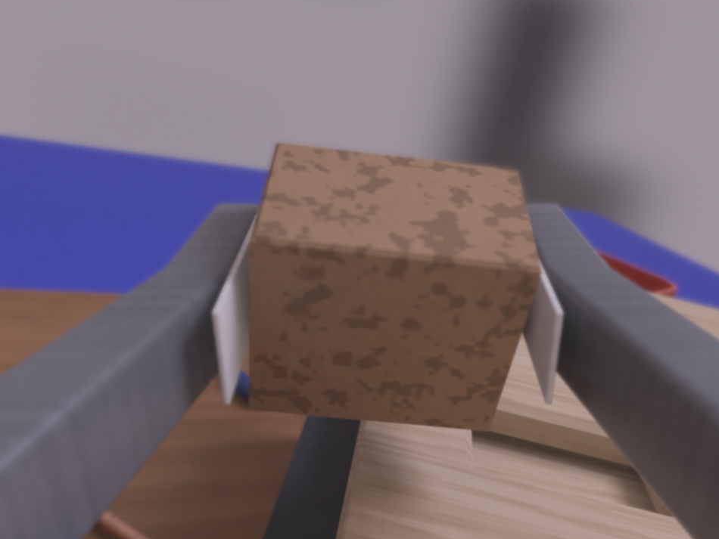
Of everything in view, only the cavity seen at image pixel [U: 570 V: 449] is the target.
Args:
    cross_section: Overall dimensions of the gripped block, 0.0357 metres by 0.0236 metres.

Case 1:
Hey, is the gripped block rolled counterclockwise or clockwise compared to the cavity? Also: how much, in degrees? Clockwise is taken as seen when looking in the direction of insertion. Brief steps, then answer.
Across its lower end, its midline runs from [264, 354] to [477, 375]
Matched to the cavity, that would run from [267, 345] to [478, 384]
So it's rolled about 7° counterclockwise
Final answer: counterclockwise, 7°

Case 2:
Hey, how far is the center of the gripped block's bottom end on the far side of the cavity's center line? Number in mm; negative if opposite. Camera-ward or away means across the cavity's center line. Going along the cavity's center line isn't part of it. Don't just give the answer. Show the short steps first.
Lower end at [372, 364], cavity at [570, 449]
Gap along the axis ≈ 13.5 mm
Pushed straight in, it lands at [353, 435]
Its miss has a component of 59.0 px closer to the camera
Scale that way ≈ 2.82 px/mm
Offset = 59.0 / 2.82 = 20.9 mm
Final answer: -20.9

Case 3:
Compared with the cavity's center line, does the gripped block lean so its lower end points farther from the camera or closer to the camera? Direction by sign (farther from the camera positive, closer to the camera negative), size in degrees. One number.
22

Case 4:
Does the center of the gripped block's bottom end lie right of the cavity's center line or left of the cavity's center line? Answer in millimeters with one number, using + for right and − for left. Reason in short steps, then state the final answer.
Lower end at [372, 364], cavity at [570, 449]
Gap along the axis ≈ 13.5 mm
Pushed straight in, it lands at [353, 435]
Its miss has a component of 210.1 px left
Scale that way ≈ 5.78 px/mm
Offset = 210.1 / 5.78 = 36.3 mm
Final answer: -36.3

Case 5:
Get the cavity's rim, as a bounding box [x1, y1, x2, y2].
[471, 394, 688, 515]

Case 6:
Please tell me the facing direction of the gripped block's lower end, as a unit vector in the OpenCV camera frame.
[-0.12, 0.77, 0.63]

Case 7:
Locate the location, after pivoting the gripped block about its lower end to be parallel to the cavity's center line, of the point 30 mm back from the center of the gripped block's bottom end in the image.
[418, 186]
